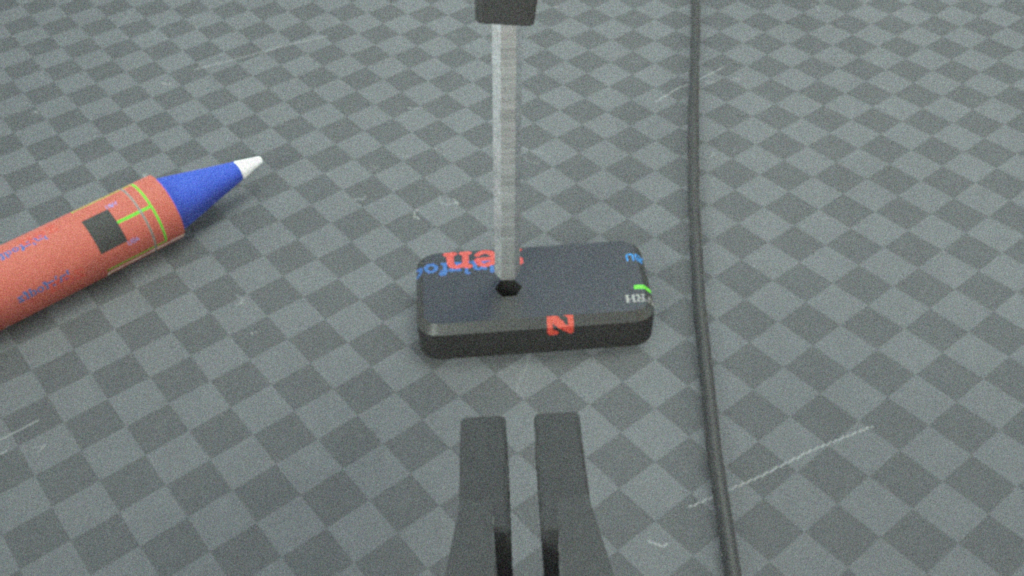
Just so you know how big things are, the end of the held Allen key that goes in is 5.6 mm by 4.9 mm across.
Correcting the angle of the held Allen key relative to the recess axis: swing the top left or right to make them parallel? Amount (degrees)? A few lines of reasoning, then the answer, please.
Tip at (507, 273)
50 mm back along its center line: (507, 82)
If it were straight, that would be at (498, 79)
The difference has a component of 8.5 px right
At about 5.27 px/mm, that's 8.5 / 5.27 = 1.6 mm
Its top leans asin(1.6 / 50) = 2° that way, so its tip points left
=> left, 2°
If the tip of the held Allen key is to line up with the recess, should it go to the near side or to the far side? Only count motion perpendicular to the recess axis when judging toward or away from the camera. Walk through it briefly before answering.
Tip at (507, 273), recess at (508, 288)
Gap along the axis ≈ 2.4 mm
Pushed straight in, it lands at (507, 281)
Its miss has a component of 6.9 px to the far side
Scale that way ≈ 3.04 px/mm
Offset = 6.9 / 3.04 = 2.3 mm
=> near side
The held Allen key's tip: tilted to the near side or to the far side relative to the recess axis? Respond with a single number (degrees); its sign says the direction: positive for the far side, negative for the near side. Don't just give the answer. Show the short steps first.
Tip at (507, 273)
50 mm back along its center line: (507, 82)
If it were straight, that would be at (498, 79)
The difference has a component of 2.6 px to the near side
At about 2.82 px/mm, that's 2.6 / 2.82 = 0.9 mm
Its top leans asin(0.9 / 50) = 1° that way, so its tip points to the far side
=> 1
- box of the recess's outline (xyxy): [495, 279, 521, 296]
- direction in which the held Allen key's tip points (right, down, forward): [0.00, 0.72, 0.70]
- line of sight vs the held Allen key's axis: 46°
